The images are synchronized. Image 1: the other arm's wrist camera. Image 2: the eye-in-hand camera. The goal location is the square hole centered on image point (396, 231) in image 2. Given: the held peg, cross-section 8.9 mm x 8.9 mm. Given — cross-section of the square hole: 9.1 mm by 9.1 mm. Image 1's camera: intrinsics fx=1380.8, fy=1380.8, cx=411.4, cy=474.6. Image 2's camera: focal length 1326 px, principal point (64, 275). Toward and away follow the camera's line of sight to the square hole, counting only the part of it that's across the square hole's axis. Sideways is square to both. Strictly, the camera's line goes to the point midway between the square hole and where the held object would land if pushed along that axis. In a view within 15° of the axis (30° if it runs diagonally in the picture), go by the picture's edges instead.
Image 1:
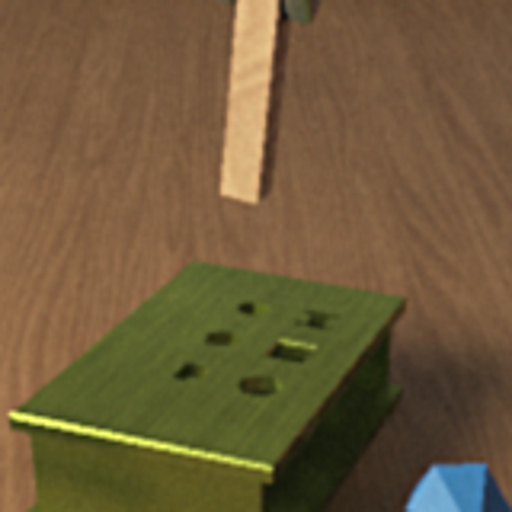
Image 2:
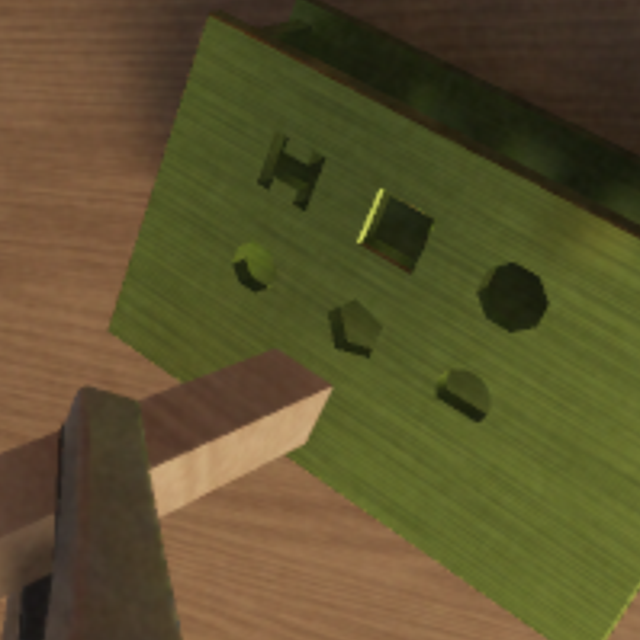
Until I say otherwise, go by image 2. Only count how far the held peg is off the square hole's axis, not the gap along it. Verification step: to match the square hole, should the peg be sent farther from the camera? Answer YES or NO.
YES
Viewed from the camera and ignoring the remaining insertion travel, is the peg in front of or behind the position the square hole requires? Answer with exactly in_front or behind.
in_front
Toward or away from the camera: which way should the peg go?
Away from the camera
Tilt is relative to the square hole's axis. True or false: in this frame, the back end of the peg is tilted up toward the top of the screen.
True
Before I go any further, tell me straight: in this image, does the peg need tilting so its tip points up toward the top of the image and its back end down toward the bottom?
Yes
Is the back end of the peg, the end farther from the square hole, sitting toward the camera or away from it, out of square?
Toward the camera
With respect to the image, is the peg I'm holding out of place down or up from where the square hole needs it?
down
